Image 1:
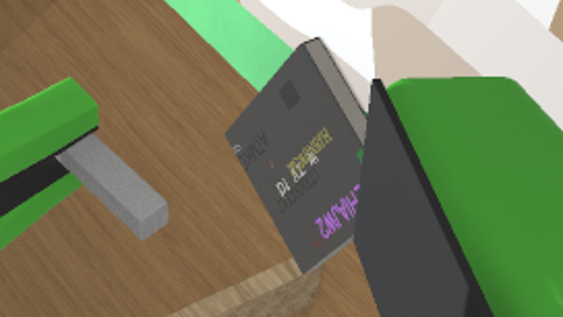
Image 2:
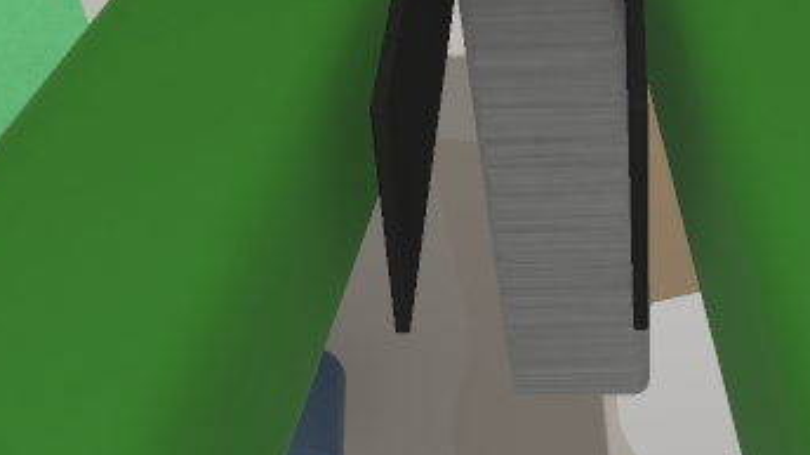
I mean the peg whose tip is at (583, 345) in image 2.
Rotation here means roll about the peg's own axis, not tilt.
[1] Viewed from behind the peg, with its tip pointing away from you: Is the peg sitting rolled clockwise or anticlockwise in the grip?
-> clockwise
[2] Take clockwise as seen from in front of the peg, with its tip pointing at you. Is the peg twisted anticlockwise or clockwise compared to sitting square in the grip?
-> anticlockwise
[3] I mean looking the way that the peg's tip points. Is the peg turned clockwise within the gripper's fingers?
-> yes
